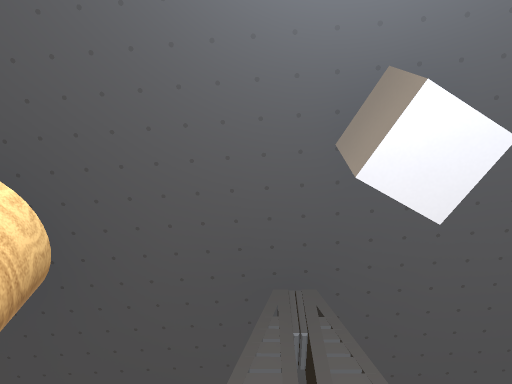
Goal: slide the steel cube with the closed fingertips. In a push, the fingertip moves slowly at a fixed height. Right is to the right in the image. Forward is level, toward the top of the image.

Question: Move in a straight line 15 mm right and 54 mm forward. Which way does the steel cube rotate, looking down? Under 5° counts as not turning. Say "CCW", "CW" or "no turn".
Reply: CW

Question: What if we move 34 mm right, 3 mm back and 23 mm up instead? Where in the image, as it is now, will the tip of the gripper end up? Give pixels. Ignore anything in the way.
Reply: [431, 381]

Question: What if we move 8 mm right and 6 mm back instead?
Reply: [316, 322]
